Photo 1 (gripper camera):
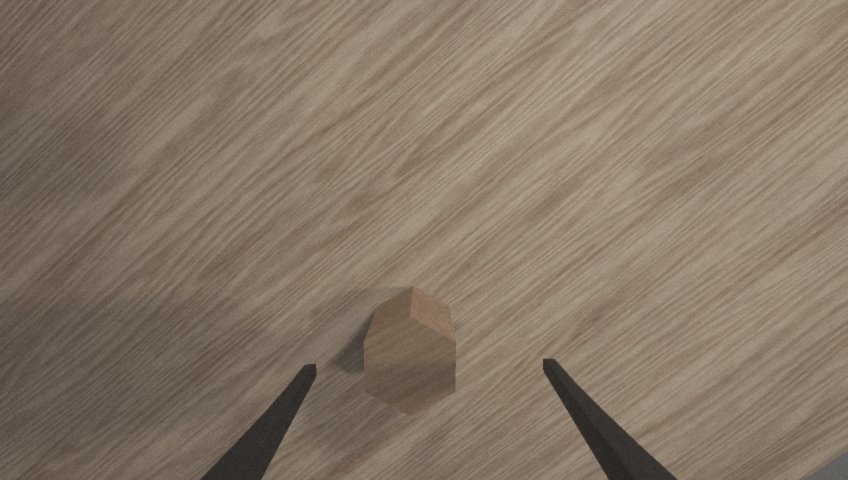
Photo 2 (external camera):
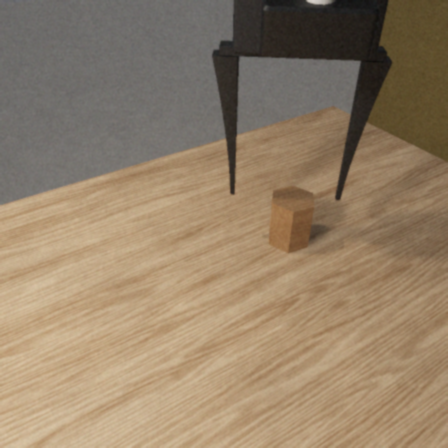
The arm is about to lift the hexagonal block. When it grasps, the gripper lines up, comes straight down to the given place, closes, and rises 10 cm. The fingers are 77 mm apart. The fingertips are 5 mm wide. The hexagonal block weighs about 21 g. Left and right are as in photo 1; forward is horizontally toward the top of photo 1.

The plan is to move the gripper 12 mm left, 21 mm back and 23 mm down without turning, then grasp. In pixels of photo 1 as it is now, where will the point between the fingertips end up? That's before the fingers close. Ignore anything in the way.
(400, 388)

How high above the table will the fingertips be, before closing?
20 mm

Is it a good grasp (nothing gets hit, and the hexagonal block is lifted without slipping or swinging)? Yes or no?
No
